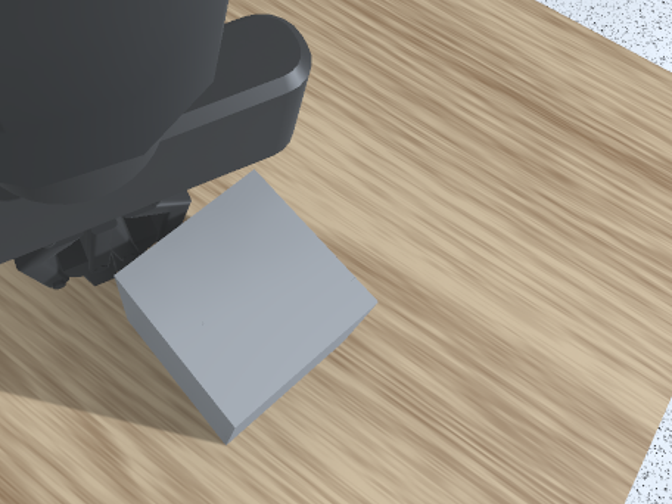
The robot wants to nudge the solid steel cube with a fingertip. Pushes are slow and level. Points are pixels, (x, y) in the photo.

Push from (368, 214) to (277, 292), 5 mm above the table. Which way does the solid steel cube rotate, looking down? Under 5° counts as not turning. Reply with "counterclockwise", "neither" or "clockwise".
neither
